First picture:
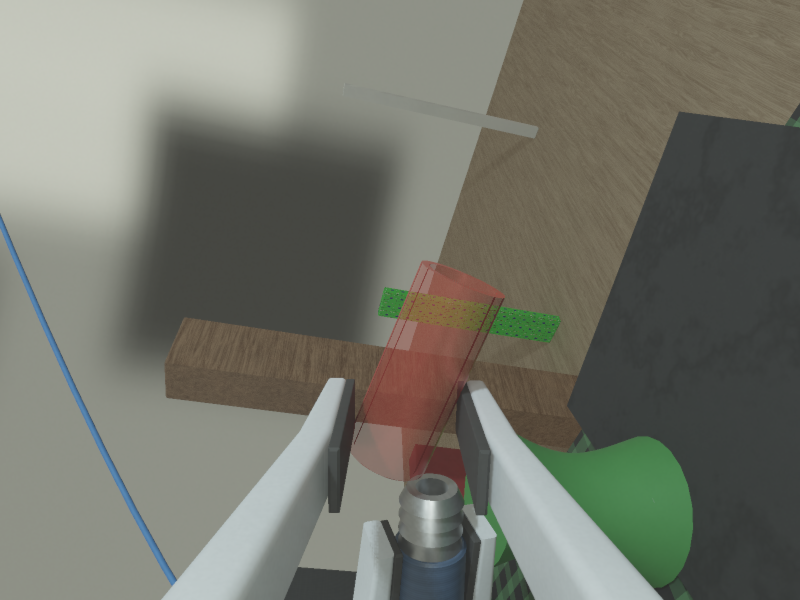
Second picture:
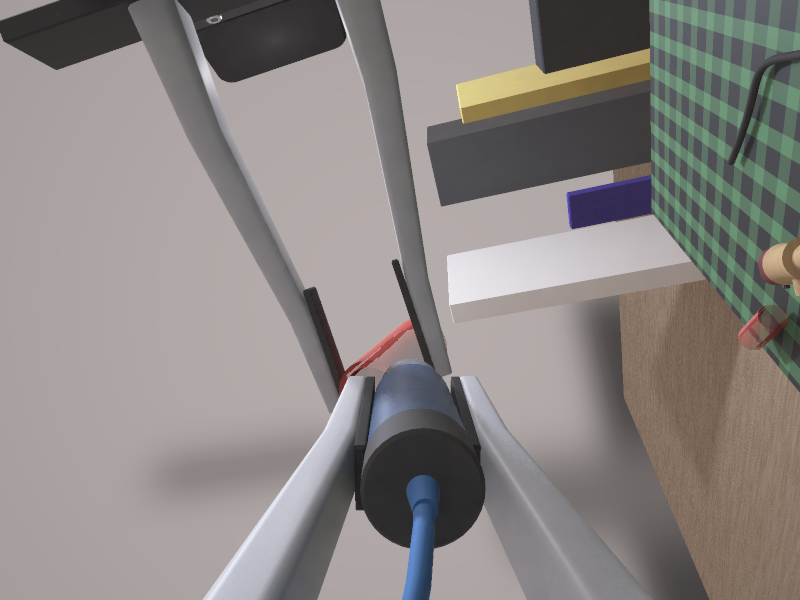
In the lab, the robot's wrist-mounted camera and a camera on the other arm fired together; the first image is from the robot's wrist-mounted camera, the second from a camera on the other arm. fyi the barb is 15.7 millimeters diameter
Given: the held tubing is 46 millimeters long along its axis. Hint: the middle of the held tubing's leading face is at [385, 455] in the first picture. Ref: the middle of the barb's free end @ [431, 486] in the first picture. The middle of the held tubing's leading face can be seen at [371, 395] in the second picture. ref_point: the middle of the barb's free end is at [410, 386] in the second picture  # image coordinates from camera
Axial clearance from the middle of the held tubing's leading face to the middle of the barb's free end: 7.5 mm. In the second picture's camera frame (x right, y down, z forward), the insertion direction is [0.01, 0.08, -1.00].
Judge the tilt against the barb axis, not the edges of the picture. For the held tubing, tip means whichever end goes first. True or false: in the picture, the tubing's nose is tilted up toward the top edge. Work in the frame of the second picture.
False

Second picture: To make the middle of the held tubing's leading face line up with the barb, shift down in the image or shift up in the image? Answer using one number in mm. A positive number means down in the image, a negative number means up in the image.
-4

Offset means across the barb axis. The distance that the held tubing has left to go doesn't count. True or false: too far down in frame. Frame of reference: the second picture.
True

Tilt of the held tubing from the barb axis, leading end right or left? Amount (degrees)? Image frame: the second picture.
Left, 19 degrees
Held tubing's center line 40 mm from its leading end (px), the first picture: [452, 302]
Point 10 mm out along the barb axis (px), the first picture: [433, 447]
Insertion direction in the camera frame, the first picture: [-0.02, 0.98, 0.20]
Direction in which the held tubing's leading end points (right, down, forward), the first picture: [-0.37, 0.90, 0.22]
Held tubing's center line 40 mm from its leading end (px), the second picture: [414, 350]
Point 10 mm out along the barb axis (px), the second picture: [409, 377]
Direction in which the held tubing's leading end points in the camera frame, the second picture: [-0.32, 0.22, -0.92]
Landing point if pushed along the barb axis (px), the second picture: [370, 402]
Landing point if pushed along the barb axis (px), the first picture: [385, 483]

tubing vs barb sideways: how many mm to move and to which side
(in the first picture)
11 mm, right
